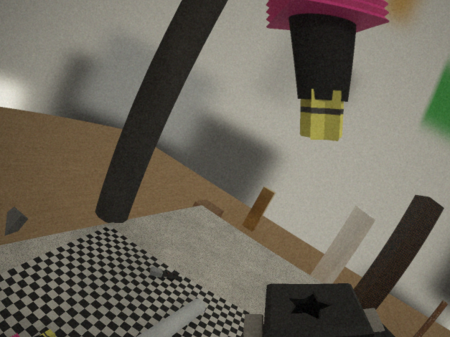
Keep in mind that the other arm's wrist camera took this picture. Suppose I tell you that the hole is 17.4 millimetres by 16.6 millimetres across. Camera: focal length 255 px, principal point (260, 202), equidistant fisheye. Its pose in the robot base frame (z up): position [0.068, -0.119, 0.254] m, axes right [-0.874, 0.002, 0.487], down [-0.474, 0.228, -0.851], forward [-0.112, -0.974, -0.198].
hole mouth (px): (308, 304)
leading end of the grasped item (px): (322, 137)
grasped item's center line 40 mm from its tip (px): (323, 14)
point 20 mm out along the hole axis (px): (313, 259)
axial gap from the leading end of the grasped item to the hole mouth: 63 mm
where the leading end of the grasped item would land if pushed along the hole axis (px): (309, 308)
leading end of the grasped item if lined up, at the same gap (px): (320, 137)
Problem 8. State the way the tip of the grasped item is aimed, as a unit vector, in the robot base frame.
[-0.48, -0.17, -0.86]
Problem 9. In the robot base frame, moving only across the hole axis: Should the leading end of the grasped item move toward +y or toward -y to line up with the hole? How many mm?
-y, 2 mm
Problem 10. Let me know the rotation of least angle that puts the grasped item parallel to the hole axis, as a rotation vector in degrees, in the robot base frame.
[9, -1, -5]
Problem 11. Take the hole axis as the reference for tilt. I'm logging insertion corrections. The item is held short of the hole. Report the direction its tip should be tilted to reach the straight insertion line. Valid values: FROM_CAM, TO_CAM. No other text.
TO_CAM
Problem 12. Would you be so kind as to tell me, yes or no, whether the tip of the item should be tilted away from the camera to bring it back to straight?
No
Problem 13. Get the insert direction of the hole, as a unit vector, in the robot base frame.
[-0.48, 0.00, -0.88]
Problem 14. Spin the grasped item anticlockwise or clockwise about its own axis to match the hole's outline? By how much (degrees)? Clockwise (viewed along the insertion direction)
clockwise, 15.6°
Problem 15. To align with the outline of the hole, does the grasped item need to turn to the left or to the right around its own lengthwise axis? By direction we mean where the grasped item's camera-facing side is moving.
left
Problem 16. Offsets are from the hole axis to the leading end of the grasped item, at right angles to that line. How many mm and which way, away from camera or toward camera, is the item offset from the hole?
2 mm toward the camera.
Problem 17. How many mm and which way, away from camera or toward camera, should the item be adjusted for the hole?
2 mm away from the camera.
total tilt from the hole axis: 10.0°
